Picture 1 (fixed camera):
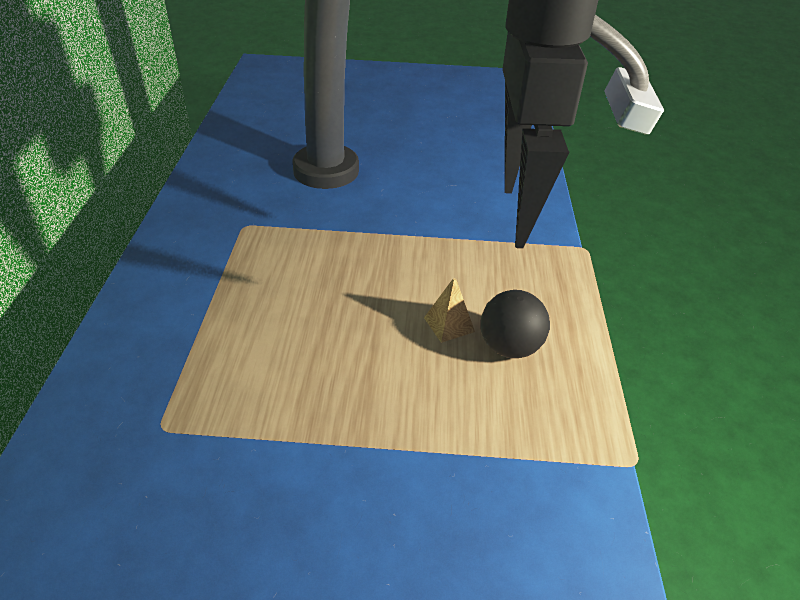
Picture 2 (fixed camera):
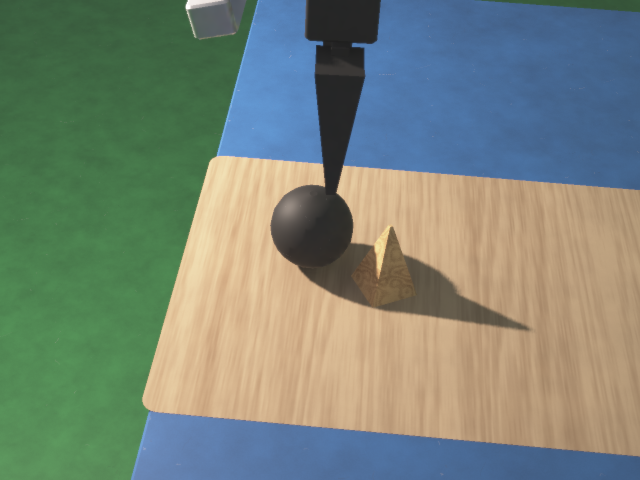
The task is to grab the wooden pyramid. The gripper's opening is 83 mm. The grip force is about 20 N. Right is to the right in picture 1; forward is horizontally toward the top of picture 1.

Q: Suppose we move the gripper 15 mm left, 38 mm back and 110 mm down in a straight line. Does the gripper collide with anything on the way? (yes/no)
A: no
